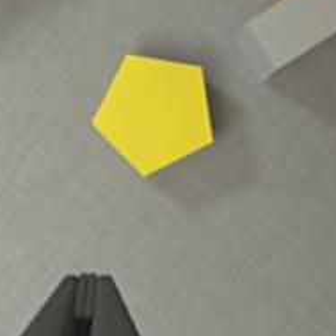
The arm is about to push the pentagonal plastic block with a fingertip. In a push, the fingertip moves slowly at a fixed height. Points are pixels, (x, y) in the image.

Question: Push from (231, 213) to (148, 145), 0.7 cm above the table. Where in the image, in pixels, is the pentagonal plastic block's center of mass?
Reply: (154, 114)

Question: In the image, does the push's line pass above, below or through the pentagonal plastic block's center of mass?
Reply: Below it

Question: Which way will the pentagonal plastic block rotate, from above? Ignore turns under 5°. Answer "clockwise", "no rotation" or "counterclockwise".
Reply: clockwise
